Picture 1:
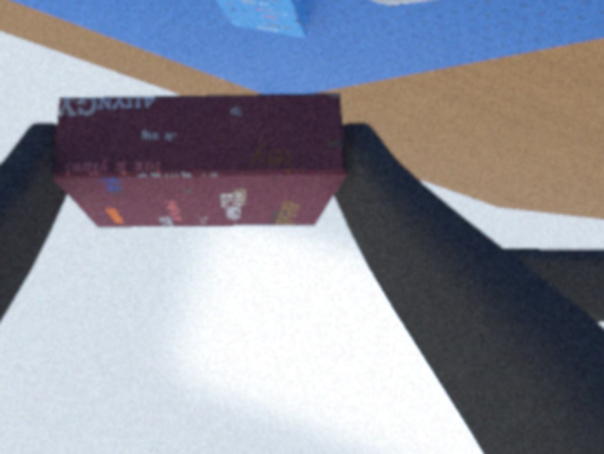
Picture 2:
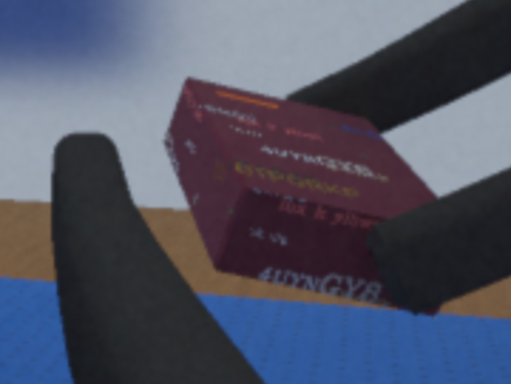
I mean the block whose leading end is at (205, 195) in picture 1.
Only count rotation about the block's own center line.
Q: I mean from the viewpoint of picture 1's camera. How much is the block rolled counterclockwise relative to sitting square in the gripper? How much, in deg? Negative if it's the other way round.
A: 0
